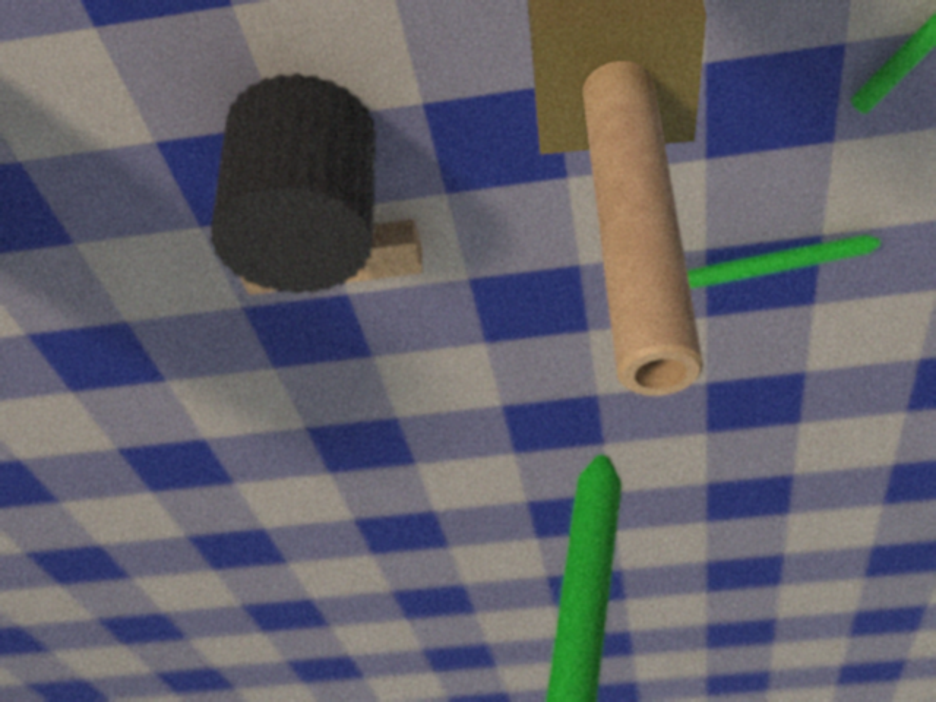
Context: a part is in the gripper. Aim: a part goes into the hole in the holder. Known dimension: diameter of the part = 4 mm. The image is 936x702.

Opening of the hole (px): (660, 374)
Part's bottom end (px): (602, 458)
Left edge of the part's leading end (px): (595, 457)
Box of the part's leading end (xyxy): [595, 454, 610, 462]
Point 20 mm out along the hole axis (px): (694, 602)

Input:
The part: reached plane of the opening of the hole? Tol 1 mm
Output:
Yes
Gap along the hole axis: 0 mm
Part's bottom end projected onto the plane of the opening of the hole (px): (602, 455)

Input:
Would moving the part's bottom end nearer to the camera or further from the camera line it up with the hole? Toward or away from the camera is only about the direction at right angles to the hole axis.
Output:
Nearer

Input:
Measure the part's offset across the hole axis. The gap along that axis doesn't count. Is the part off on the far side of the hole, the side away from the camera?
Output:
Yes

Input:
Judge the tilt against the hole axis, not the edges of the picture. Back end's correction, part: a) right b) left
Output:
a

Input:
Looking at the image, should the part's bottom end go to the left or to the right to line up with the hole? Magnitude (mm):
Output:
Right, 6 mm
